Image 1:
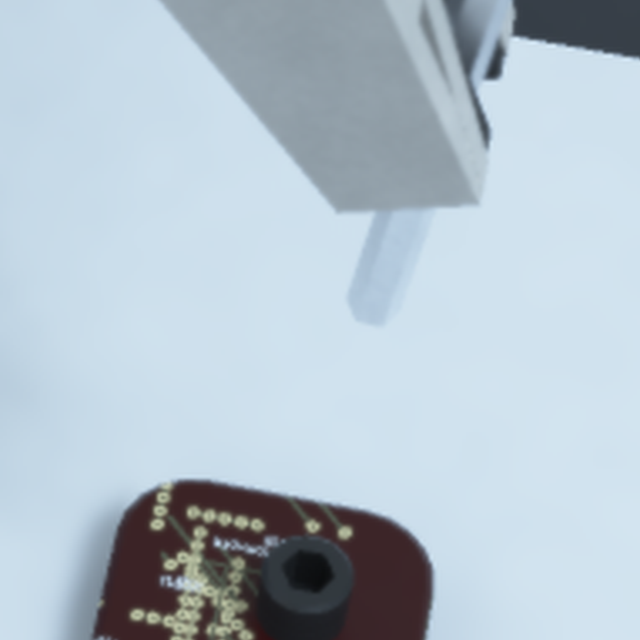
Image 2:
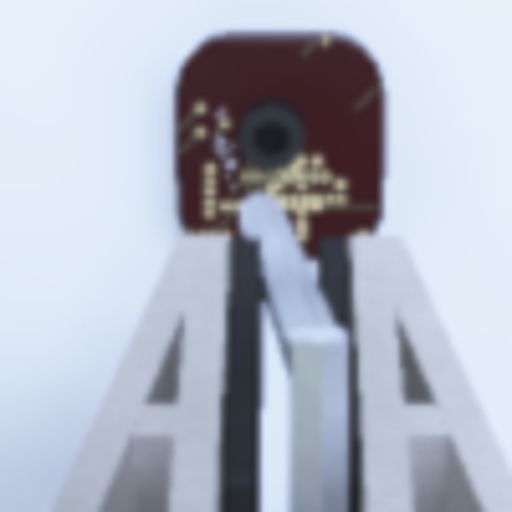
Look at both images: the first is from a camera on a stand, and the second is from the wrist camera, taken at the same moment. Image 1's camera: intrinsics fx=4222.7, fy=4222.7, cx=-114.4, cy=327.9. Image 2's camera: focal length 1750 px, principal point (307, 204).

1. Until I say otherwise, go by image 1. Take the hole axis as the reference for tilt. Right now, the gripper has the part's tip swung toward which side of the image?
Left
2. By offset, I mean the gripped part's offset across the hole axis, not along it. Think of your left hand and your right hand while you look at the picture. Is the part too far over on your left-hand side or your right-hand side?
It's too far over on the right-hand side.
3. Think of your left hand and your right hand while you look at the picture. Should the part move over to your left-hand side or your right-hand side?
It should move over to the left-hand side.
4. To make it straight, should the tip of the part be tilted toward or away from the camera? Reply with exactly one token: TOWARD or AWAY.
TOWARD
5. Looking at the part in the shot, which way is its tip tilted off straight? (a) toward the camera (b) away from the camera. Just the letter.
b
